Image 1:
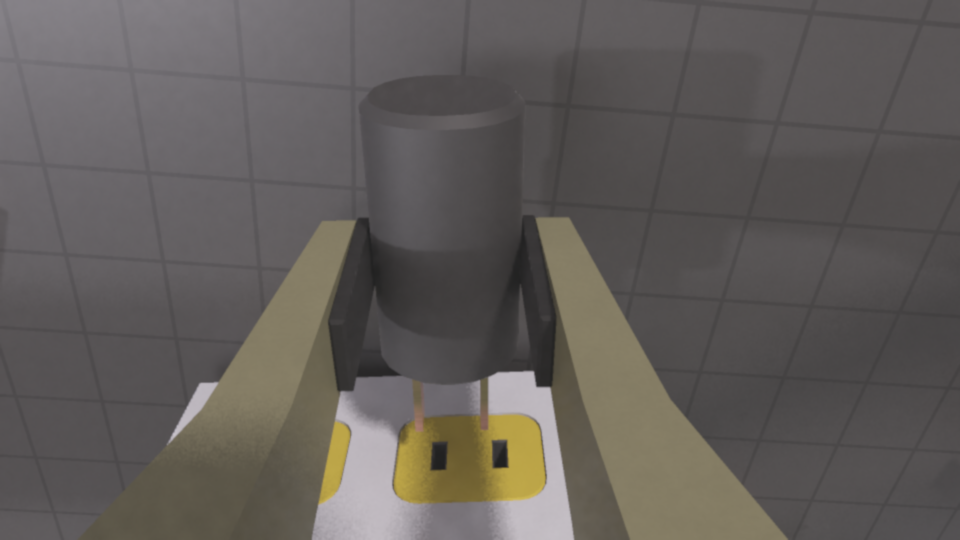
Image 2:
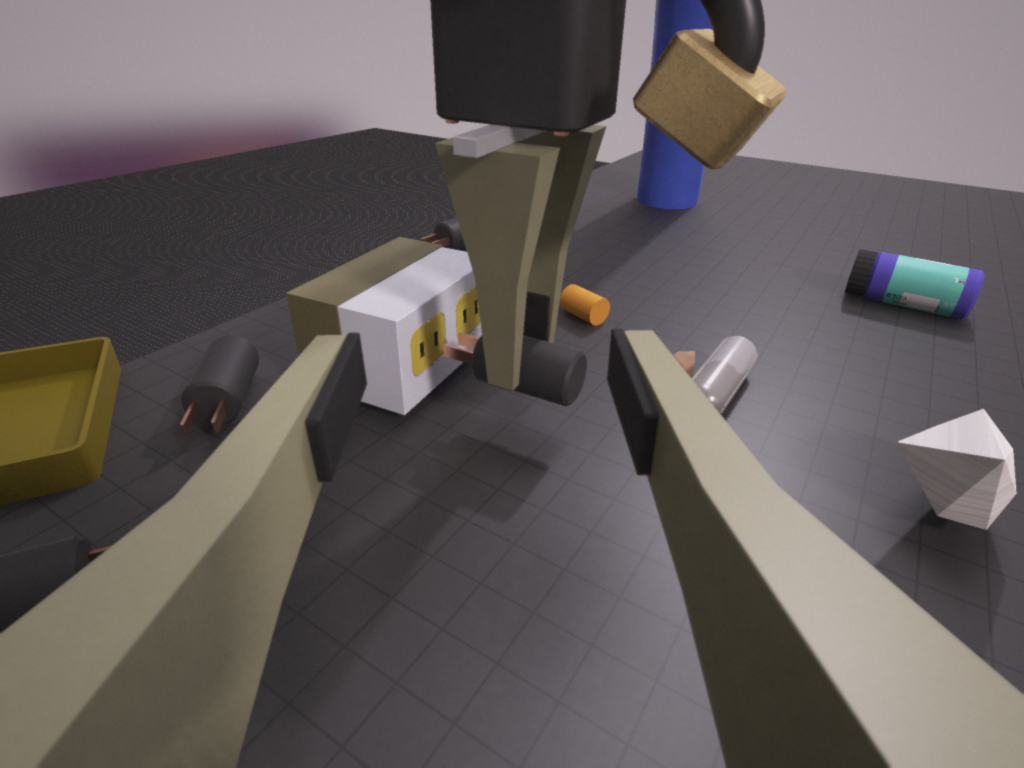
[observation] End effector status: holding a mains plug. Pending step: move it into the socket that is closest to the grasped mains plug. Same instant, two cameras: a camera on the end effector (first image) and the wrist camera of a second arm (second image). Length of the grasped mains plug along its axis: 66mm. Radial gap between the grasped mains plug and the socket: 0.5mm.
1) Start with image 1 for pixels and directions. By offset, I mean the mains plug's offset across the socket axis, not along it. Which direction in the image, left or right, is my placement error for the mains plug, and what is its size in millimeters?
Left, 3.0 mm
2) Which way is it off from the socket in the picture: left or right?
Left
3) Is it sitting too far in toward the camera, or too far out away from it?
Too far in toward the camera
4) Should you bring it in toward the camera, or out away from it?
Out away from it
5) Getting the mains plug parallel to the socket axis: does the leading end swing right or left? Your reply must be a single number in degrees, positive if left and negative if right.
-2
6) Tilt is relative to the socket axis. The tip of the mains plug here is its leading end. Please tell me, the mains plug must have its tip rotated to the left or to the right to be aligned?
To the right.
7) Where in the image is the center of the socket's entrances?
(469, 454)
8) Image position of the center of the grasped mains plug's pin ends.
(452, 421)
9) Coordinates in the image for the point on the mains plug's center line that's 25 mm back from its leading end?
(449, 316)
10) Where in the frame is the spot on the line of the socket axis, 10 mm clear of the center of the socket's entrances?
(467, 418)
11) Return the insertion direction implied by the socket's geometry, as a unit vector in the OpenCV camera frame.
[0.04, 0.86, 0.50]
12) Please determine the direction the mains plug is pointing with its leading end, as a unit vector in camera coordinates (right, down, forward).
[0.00, 0.86, 0.50]
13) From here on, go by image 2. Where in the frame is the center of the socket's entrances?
(429, 344)
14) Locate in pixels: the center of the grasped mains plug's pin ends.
(451, 344)
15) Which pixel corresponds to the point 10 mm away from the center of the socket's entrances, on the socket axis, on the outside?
(446, 348)
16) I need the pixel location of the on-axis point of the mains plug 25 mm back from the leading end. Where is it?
(496, 356)
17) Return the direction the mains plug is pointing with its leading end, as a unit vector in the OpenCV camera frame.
[-0.89, -0.26, 0.38]
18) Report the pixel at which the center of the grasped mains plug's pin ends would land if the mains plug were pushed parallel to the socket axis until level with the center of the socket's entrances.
(432, 339)
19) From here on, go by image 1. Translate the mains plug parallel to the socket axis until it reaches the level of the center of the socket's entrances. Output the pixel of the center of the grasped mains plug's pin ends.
(455, 460)
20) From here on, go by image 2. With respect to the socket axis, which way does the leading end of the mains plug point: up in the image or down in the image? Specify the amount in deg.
1° up
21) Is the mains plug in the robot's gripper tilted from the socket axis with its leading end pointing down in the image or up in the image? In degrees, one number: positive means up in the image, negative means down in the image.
1
